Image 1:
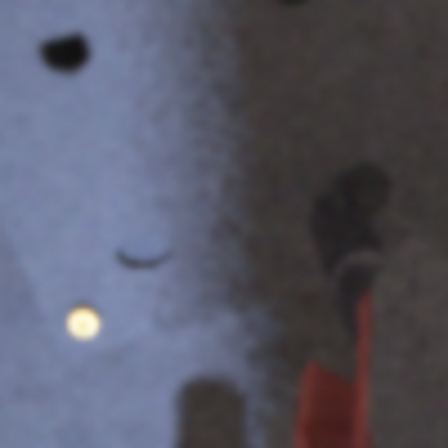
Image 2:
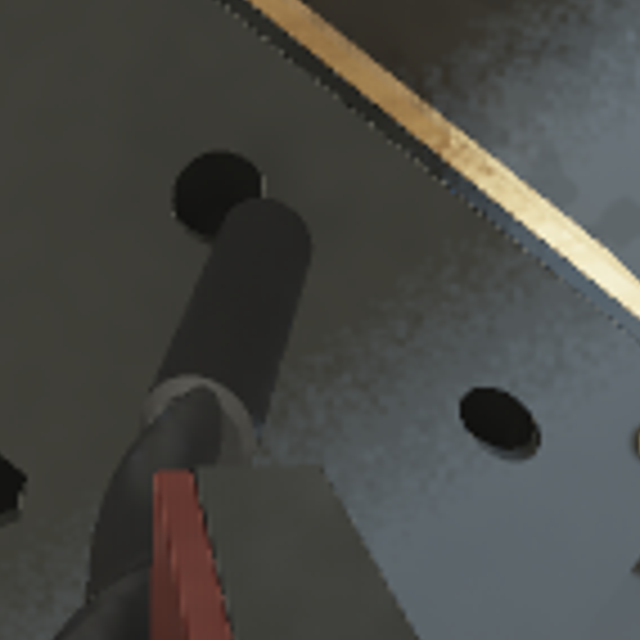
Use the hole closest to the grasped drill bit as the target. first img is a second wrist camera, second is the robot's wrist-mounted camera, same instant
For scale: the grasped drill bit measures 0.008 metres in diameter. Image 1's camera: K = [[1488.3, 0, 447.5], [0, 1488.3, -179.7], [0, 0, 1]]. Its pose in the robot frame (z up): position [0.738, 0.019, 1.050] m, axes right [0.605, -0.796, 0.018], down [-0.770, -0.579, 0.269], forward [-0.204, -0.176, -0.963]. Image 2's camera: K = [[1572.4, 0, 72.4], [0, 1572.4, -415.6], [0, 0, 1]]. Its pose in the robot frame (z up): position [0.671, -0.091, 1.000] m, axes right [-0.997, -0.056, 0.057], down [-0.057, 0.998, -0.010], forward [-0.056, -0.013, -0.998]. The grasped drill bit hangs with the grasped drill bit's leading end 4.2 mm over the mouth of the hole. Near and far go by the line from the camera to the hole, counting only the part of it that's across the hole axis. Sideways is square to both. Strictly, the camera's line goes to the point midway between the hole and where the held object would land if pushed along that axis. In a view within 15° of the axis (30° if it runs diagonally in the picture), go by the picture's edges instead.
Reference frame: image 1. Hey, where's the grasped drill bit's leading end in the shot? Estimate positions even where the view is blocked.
(335, 217)
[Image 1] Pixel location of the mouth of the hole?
(363, 190)
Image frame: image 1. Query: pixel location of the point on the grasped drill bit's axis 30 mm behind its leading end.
(363, 280)
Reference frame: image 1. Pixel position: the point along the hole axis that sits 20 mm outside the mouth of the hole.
(357, 269)
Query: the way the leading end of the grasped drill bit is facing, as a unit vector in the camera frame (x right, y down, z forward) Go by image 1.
[-0.18, 0.01, 0.98]
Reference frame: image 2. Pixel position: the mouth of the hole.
(219, 198)
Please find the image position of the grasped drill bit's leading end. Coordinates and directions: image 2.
(267, 240)
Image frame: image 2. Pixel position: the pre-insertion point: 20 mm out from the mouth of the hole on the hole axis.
(258, 298)
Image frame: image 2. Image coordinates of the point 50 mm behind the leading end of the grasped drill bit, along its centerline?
(135, 608)
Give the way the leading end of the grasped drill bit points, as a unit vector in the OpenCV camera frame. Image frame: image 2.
[0.27, -0.01, 0.96]
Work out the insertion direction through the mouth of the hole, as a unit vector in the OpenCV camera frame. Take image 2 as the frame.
[-0.06, 0.01, 1.00]
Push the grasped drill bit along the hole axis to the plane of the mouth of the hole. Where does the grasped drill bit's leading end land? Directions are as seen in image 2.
(258, 220)
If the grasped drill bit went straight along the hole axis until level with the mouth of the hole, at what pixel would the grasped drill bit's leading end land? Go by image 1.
(337, 201)
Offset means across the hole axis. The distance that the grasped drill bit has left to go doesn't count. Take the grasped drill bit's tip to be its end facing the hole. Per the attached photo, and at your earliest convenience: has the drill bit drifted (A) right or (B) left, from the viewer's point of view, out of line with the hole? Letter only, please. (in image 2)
A
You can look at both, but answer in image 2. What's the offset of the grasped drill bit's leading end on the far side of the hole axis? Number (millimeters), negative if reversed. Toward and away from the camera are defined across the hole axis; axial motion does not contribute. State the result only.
3.3
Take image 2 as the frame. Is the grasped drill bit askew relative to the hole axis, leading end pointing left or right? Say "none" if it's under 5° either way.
right
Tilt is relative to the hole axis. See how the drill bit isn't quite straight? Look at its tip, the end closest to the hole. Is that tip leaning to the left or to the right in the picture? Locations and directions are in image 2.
Right
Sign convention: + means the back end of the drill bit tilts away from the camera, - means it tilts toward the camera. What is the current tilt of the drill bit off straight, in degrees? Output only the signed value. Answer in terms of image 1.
-17
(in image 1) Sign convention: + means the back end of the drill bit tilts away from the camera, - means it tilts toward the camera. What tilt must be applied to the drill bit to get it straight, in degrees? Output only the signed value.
+17
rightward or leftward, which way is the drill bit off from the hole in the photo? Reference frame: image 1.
leftward
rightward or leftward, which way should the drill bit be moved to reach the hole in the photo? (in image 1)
rightward
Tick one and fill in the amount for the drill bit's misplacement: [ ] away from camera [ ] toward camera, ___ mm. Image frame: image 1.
Away from camera, 2.1 mm
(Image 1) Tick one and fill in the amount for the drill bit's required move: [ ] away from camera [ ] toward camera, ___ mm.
Toward camera, 2.1 mm
